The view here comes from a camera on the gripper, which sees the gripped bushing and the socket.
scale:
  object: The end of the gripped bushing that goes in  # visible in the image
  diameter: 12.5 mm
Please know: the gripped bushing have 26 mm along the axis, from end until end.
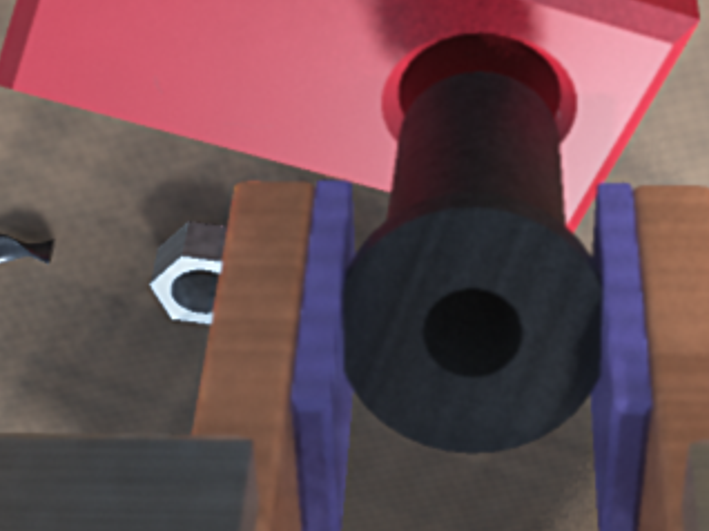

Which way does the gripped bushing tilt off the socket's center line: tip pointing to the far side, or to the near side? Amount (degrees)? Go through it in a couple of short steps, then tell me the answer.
If it were straight, the gripped bushing would be seen about 45° from end-on
It's seen about 25° from end-on
Its tail end leans 45 - 25 = 20° to the near side, so its tip points to the far side
=> 20 deg to the far side
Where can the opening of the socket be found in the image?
(479, 106)
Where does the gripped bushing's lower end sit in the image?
(479, 147)
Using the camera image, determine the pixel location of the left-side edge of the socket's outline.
(397, 105)
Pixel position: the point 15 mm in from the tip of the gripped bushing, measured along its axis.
(475, 245)
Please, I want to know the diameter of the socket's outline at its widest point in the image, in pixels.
165
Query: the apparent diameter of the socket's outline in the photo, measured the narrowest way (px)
121
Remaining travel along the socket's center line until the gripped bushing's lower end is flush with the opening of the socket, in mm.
4.7 mm
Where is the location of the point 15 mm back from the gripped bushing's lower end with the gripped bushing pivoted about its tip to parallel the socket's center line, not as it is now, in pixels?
(477, 305)
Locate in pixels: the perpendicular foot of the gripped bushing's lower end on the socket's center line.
(479, 149)
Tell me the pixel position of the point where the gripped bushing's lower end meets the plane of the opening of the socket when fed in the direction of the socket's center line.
(479, 104)
